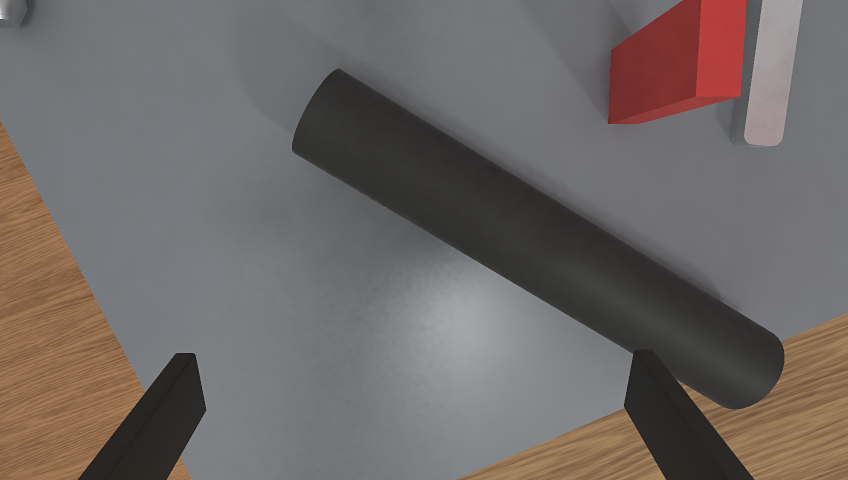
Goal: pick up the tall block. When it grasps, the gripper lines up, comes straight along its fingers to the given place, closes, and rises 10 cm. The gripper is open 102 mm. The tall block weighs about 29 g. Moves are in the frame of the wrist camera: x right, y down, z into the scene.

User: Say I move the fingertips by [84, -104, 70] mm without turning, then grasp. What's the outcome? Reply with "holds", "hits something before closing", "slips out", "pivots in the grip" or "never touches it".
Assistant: holds

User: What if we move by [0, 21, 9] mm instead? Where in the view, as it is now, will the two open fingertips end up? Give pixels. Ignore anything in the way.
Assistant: [218, 451] and [613, 447]
